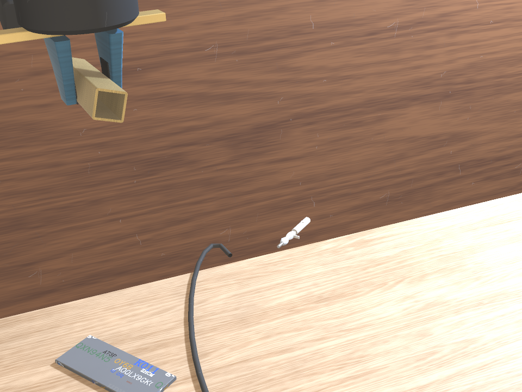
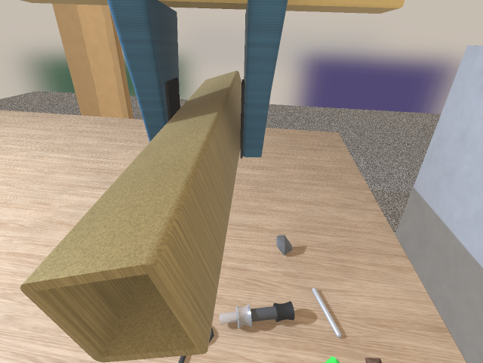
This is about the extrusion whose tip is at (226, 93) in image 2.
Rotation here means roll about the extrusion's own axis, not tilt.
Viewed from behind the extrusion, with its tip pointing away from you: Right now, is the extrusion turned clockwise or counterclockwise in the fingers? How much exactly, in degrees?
Counterclockwise, 17°
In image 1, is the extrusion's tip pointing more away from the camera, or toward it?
Toward
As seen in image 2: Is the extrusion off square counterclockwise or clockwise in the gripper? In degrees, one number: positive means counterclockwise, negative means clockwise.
17
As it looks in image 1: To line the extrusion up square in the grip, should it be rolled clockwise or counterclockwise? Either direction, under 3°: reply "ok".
Counterclockwise
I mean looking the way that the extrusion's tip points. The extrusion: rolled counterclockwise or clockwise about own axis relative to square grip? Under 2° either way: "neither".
Counterclockwise
